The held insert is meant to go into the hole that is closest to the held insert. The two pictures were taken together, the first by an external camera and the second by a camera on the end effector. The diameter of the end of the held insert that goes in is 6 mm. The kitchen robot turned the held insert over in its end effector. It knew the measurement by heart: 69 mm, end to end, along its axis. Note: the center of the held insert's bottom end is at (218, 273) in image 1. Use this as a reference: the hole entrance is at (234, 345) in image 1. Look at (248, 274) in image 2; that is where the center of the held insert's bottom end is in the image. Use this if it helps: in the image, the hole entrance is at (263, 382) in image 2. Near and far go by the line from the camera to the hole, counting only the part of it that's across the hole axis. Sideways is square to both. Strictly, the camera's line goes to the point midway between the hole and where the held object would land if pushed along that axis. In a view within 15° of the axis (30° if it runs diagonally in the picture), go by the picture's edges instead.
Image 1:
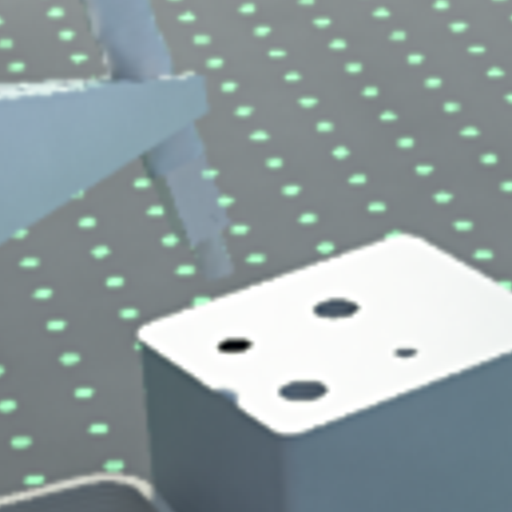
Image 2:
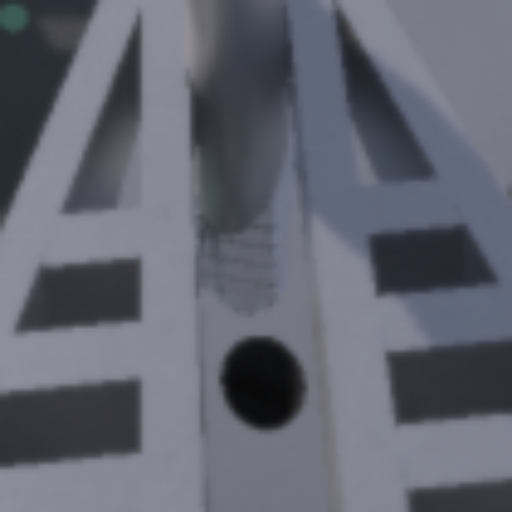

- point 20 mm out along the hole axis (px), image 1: (227, 251)
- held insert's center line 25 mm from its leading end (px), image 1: (173, 155)
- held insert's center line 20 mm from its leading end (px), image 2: (243, 162)
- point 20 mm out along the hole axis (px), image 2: (320, 249)
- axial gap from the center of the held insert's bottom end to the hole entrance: 13 mm
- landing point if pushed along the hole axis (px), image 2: (213, 362)
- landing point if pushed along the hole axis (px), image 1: (223, 336)
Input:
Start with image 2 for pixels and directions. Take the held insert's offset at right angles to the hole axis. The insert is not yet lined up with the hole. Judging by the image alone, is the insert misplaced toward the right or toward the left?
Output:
Toward the left
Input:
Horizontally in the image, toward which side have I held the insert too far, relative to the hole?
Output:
The left.
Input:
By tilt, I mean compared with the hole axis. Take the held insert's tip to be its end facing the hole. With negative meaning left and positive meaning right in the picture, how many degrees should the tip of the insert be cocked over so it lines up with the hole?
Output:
-9°
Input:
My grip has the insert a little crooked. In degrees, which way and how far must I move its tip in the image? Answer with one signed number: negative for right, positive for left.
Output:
9°
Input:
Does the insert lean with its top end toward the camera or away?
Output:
toward
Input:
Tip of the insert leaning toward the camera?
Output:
No
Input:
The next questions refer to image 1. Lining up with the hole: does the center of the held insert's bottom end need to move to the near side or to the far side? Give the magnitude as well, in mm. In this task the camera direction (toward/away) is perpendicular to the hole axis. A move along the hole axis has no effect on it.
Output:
near side, 4 mm
